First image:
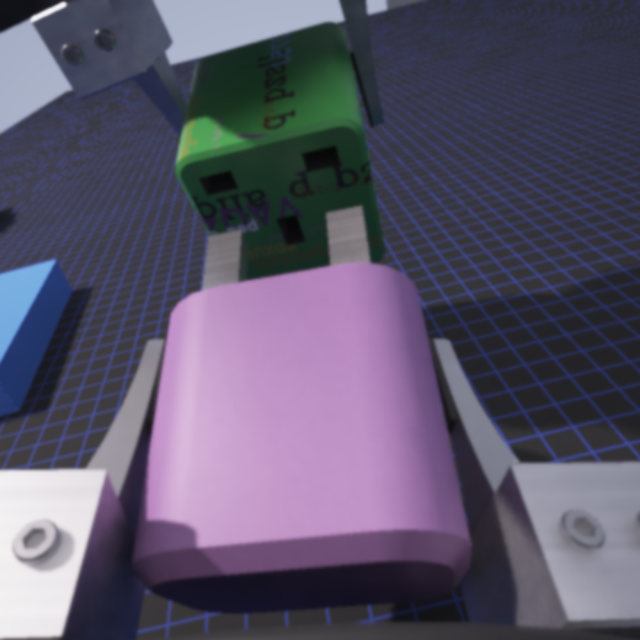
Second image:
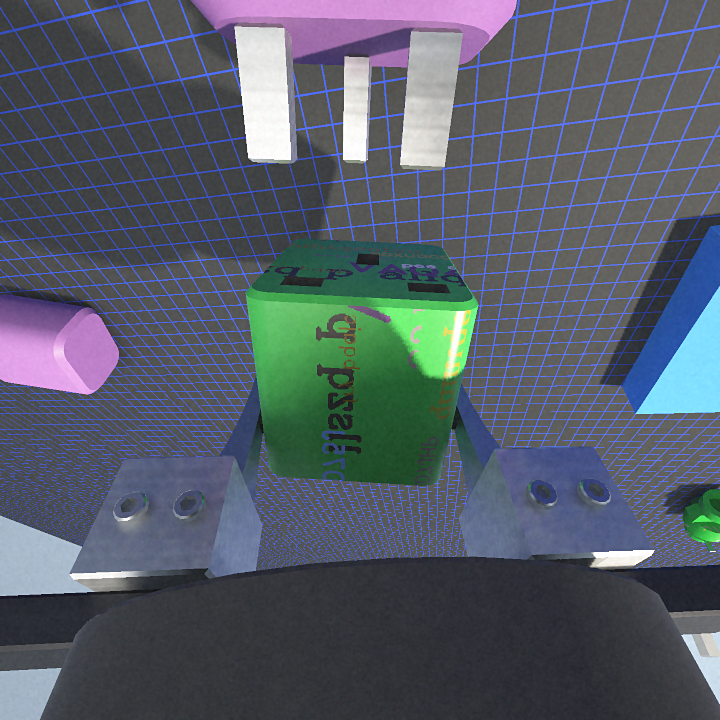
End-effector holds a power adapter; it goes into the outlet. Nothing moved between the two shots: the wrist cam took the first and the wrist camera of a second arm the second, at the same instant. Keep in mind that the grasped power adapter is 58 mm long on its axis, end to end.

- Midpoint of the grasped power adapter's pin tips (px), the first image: [298, 262]
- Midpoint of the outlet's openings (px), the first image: [282, 206]
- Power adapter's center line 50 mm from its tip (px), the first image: [306, 525]
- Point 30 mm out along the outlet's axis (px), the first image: [282, 314]
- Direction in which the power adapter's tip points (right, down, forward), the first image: [-0.03, -0.80, 0.60]
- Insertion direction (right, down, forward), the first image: [-0.03, -0.80, 0.60]
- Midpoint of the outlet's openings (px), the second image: [367, 269]
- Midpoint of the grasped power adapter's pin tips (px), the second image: [352, 163]
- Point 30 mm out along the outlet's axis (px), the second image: [375, 78]
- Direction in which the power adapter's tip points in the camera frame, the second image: [-0.04, 0.86, 0.51]
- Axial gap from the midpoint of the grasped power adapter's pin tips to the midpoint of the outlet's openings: 0.0182 m
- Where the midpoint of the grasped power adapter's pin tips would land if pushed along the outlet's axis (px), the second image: [350, 268]
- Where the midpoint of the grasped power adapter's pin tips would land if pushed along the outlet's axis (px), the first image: [296, 201]

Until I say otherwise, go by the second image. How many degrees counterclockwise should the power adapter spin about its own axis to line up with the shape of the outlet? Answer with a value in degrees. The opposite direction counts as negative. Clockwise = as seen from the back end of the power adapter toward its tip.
+1

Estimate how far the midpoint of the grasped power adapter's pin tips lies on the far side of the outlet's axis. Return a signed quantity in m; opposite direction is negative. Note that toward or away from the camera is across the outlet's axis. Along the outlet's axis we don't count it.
-0.0003

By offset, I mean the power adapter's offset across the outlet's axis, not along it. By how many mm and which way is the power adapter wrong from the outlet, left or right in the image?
3.4 mm left
